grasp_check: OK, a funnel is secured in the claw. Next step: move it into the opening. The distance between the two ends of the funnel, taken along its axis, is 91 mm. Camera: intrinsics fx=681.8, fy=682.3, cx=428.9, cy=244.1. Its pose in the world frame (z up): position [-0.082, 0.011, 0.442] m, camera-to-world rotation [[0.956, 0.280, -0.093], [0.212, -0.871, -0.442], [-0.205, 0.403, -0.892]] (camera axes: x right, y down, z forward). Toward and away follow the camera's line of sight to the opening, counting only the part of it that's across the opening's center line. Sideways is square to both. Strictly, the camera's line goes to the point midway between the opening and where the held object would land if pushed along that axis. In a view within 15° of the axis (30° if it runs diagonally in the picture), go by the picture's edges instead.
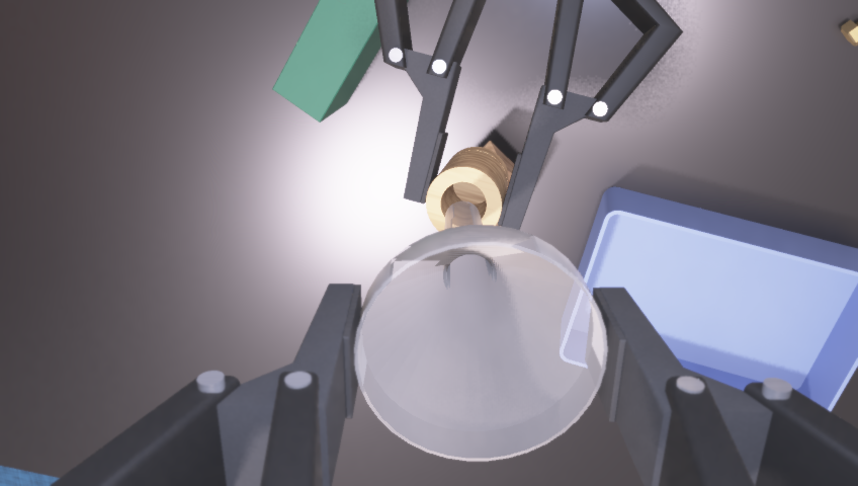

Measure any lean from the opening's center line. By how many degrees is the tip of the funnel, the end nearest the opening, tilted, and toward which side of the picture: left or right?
10.4° to the left
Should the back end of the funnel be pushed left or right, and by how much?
Left, 10.4°
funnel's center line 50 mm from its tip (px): [470, 279]
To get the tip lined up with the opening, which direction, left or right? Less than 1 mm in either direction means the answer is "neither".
left
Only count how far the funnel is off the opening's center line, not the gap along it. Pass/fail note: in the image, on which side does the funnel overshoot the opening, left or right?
Right
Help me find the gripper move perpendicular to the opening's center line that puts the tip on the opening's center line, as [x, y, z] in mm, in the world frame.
[-1.0, 3.5, -0.4]
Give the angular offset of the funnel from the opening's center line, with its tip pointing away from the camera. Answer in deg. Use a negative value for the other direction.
-0.8
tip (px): [462, 217]
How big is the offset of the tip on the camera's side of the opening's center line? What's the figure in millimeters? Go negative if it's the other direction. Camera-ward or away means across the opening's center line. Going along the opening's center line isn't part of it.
-3.3
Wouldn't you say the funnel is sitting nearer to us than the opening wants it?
No
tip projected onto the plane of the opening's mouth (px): [463, 215]
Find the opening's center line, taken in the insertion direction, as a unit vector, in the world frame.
[-0.01, -0.13, -0.99]
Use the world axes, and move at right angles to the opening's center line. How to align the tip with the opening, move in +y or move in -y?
+y
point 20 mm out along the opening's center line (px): [456, 219]
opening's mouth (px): [463, 204]
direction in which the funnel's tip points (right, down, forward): [0.00, -0.37, 0.93]
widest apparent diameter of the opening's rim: 46 px
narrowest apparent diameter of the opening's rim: 44 px
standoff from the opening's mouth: 3.3 mm
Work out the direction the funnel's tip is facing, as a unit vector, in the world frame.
[-0.19, -0.08, -0.98]
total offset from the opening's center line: 3.7 mm
